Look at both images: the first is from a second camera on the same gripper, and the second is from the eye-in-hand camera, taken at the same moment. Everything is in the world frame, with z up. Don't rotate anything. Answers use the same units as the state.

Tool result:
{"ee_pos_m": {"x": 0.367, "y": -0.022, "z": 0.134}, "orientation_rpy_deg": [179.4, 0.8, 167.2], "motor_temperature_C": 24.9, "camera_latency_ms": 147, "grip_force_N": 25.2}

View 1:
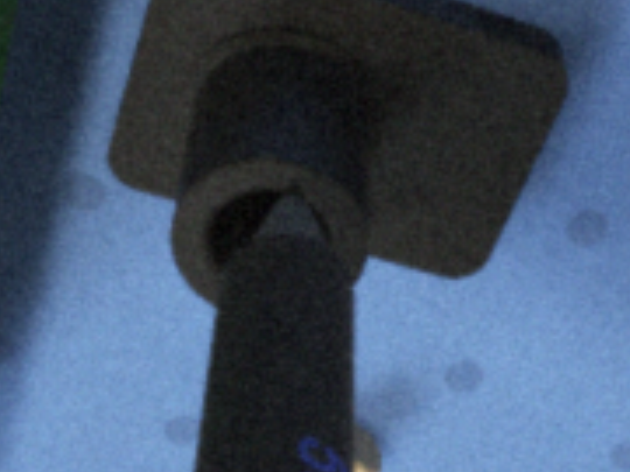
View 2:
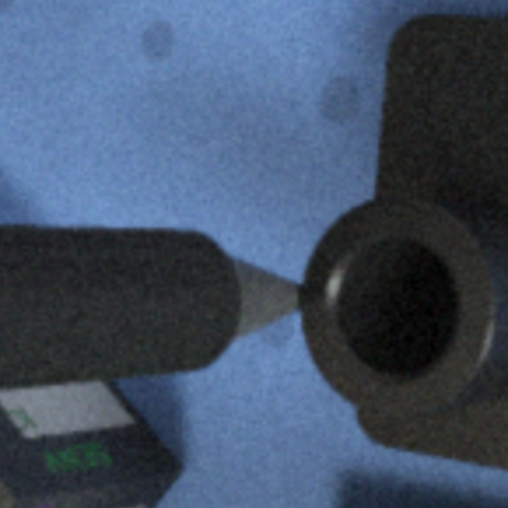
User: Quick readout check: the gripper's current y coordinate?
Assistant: -0.022
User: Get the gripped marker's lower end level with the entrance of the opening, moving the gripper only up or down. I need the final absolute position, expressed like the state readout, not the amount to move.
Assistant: {"x": 0.367, "y": -0.022, "z": 0.133}
